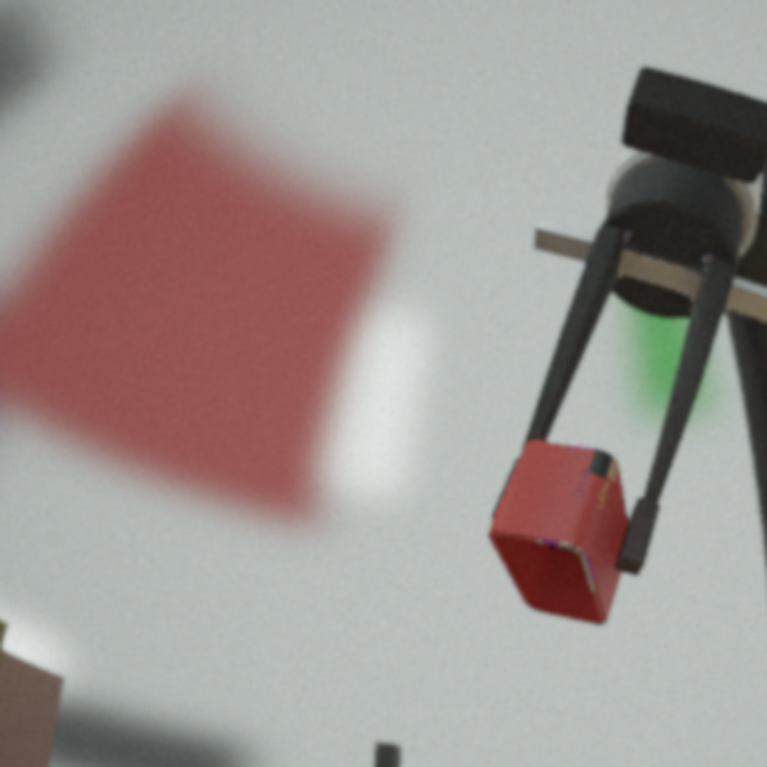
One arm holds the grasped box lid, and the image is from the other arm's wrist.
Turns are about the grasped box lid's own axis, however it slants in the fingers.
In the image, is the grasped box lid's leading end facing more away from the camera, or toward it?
Toward
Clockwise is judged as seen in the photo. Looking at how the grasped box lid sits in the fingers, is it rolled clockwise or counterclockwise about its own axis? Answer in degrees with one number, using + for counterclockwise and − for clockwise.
17
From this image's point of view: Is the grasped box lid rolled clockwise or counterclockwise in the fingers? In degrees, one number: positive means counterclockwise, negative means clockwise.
17
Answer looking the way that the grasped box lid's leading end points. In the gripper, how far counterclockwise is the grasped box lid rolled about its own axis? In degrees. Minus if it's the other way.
-17
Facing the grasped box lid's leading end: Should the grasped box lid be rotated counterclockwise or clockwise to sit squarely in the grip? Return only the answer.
Clockwise
